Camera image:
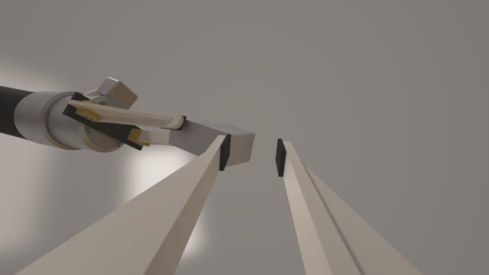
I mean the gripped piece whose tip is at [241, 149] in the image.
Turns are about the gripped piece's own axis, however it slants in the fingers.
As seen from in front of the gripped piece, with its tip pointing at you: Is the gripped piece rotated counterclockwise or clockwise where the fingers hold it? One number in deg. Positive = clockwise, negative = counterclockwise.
-28
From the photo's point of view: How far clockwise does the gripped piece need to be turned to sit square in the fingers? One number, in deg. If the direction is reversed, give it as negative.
28
